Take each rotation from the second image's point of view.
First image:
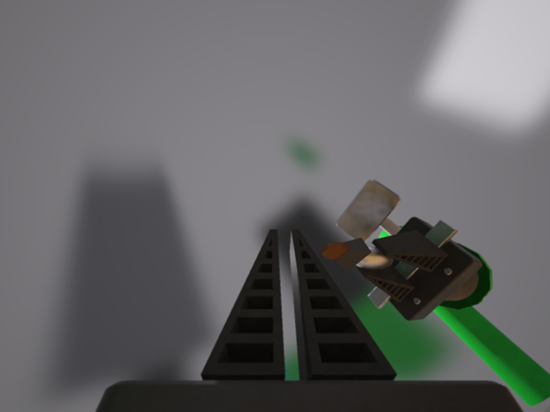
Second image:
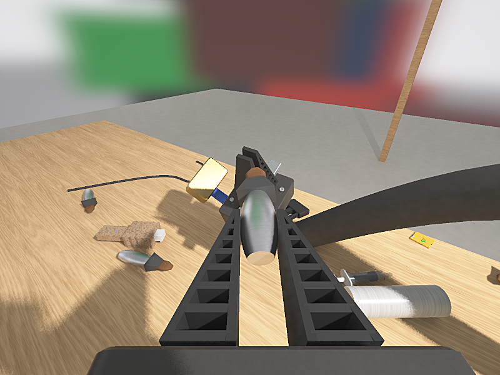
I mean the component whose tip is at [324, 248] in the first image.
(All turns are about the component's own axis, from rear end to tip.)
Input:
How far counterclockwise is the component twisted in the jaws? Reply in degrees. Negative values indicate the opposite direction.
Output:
10
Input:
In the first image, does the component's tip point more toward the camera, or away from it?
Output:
Toward
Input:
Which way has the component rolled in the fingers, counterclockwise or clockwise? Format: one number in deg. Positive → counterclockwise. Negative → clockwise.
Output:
10
